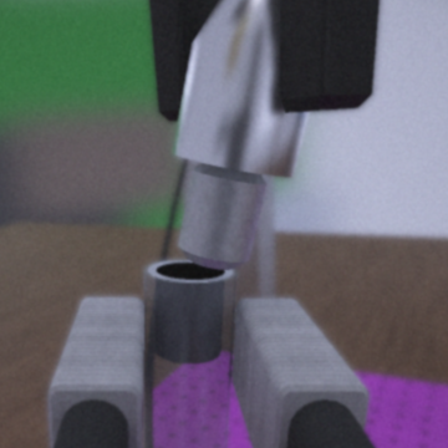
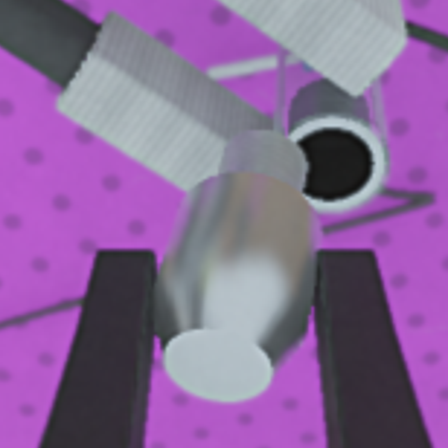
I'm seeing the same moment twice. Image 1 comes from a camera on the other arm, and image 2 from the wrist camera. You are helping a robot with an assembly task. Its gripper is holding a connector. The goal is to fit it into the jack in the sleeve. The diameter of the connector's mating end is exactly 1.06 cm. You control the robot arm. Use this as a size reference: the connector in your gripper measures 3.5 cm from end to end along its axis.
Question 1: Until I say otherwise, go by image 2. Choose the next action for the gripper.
Tilt the connector's tail end 6° to the right and 7° toward the viewer, pivoting on its tip. Shift the connector 8.2 mm to the right and 3.4 mm away from the viewer. Then push it straight in.
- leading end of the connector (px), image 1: [211, 261]
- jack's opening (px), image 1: [190, 270]
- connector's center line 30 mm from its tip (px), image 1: [259, 40]
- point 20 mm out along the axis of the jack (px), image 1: [194, 143]
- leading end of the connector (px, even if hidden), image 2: [265, 156]
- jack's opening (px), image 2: [330, 165]
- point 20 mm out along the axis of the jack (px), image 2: [334, 254]
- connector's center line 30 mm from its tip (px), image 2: [225, 329]
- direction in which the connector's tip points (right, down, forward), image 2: [0.16, -0.70, 0.70]
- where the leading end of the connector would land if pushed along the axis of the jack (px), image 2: [266, 142]
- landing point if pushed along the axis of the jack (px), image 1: [210, 286]
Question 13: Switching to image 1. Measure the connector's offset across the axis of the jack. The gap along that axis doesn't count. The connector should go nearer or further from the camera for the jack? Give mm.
Further, 8.3 mm.
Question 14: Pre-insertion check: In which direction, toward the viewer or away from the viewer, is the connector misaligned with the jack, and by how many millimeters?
Toward the viewer, 8.3 mm
